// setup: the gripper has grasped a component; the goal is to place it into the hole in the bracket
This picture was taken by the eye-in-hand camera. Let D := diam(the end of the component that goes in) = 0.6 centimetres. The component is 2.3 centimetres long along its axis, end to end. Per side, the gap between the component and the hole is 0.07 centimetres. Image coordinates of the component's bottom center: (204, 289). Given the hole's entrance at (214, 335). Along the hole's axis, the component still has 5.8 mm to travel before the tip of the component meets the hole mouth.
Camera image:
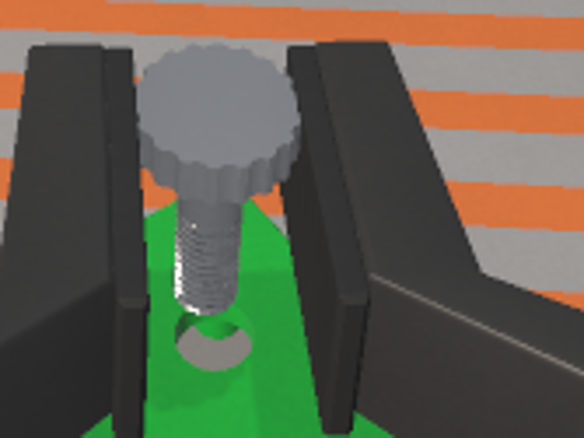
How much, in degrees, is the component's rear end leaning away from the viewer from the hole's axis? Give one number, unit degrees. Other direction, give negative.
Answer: 0

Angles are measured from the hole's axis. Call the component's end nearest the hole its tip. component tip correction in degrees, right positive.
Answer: 4

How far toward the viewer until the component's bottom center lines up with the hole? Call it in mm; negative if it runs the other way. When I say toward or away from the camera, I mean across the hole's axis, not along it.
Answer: 0

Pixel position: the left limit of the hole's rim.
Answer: (174, 335)

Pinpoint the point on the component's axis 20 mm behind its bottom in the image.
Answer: (215, 125)

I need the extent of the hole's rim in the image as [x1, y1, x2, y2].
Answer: [174, 301, 254, 370]

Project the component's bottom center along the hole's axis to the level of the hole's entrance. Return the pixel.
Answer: (206, 333)

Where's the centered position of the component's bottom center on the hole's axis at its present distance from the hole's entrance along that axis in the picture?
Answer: (212, 291)
